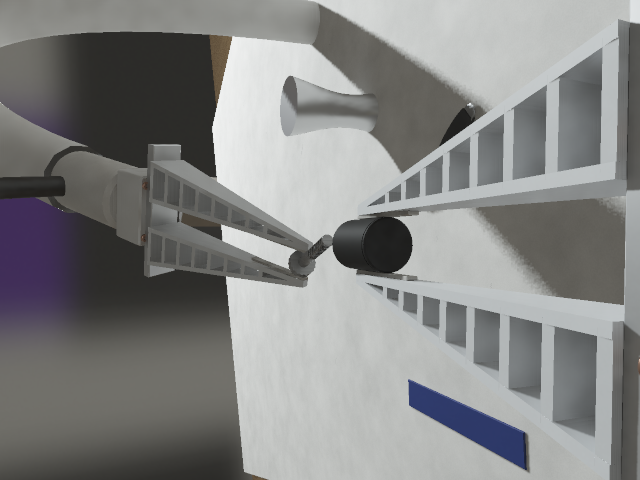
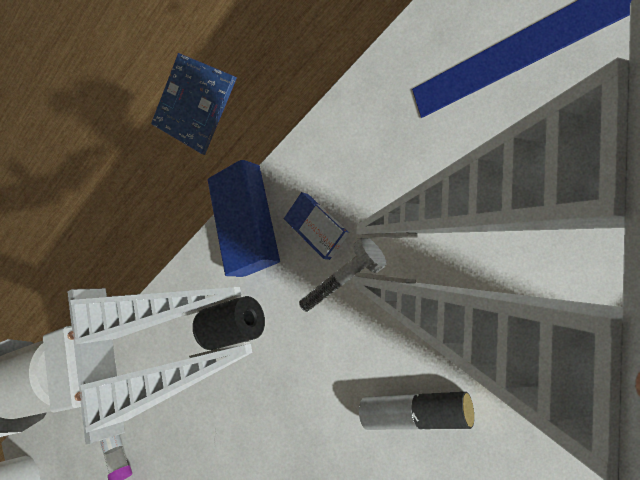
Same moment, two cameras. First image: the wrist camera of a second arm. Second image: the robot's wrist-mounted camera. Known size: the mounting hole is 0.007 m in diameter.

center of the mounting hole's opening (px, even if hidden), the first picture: (354, 244)
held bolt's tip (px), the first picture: (327, 240)
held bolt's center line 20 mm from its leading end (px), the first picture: (313, 253)
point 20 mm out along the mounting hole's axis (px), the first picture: (335, 243)
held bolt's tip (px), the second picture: (303, 306)
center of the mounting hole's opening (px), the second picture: (250, 317)
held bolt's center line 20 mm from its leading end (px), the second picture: (337, 279)
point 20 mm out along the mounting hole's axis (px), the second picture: (284, 307)
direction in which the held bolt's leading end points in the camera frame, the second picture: [-0.69, 0.59, 0.42]
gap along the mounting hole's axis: 29.4 mm
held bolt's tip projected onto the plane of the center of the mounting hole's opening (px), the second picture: (251, 320)
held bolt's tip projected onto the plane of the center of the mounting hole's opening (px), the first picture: (355, 240)
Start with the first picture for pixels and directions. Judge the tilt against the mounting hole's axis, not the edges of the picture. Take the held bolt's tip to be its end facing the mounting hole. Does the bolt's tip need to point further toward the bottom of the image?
Yes
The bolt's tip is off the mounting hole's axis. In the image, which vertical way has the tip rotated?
Up
